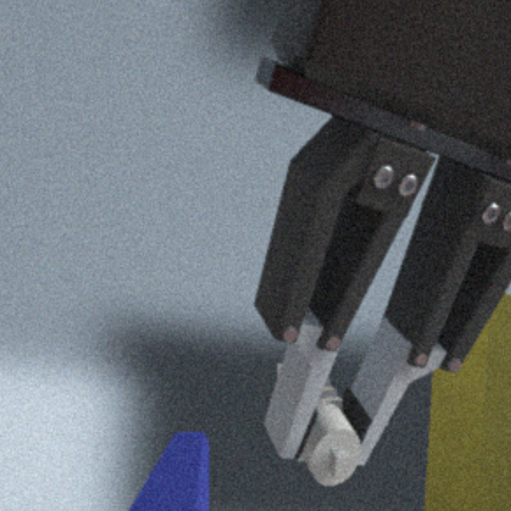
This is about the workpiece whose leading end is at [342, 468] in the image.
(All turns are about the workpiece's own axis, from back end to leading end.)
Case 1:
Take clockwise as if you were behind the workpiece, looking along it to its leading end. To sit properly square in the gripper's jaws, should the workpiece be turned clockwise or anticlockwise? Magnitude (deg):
18° anticlockwise
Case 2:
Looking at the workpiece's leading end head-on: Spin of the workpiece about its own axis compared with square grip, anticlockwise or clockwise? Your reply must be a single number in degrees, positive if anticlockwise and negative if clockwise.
+18
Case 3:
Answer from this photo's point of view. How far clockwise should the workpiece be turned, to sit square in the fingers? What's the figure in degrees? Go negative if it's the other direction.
+18
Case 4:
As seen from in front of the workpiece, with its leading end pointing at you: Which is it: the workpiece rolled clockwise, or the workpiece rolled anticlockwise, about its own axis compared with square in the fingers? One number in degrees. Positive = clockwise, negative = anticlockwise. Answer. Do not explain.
-18
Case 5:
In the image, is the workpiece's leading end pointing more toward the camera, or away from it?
Toward
